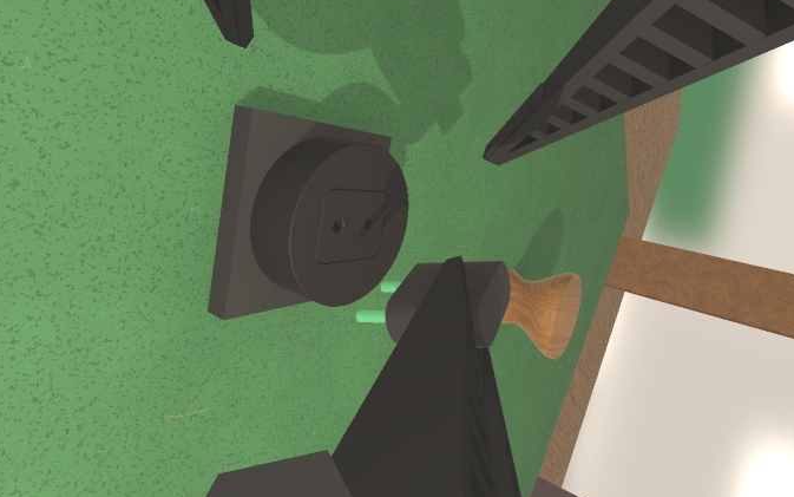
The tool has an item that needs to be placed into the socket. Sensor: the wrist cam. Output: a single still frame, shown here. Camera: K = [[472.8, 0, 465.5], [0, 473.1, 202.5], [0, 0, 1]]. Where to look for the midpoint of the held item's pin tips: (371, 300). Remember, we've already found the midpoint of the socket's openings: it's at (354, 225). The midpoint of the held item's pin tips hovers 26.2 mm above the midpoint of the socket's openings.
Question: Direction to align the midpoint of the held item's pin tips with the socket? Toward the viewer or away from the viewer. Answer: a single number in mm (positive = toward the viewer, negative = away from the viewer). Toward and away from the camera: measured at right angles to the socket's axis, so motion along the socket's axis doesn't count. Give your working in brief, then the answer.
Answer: Tip at (371, 300), socket at (354, 225)
Gap along the axis ≈ 26.2 mm
Pushed straight in, it lands at (323, 282)
Its miss has a component of 9.0 px toward the viewer
Scale that way ≈ 1.6 px/mm
Offset = 9.0 / 1.6 = 5.6 mm
Final answer: -5.6

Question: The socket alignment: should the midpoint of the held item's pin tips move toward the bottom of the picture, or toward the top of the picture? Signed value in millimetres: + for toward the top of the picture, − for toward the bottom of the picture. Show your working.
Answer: Tip at (371, 300), socket at (354, 225)
Gap along the axis ≈ 26.2 mm
Pushed straight in, it lands at (323, 282)
Its miss has a component of 63.5 px toward the bottom of the picture
Scale that way ≈ 2.4 px/mm
Offset = 63.5 / 2.4 = 26.5 mm
Final answer: +26.5

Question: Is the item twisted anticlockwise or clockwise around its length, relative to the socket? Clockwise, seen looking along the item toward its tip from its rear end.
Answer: Anticlockwise

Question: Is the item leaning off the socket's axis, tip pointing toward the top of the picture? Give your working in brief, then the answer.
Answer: Tip at (371, 300)
50 mm back along its center line: (493, 301)
If it were straight, that would be at (483, 344)
The difference has a component of 43.4 px toward the top of the picture
At about 3.0 px/mm, that's 43.4 / 3.0 = 14.5 mm
Its rear end leans asin(14.5 / 50) = 17° that way, so its tip points toward the bottom of the picture
Final answer: No

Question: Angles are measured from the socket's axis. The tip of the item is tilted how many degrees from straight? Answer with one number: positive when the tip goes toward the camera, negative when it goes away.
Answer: +2°

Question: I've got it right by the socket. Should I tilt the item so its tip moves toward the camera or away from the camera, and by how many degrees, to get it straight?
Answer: Tip away from the camera, 2°

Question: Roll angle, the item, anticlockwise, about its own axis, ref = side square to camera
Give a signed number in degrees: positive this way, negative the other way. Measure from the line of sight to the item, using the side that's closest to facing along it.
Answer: +36

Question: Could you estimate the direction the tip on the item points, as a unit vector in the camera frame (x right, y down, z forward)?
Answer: [-0.92, 0.07, 0.38]

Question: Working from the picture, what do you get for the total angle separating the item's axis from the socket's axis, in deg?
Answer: 17 deg
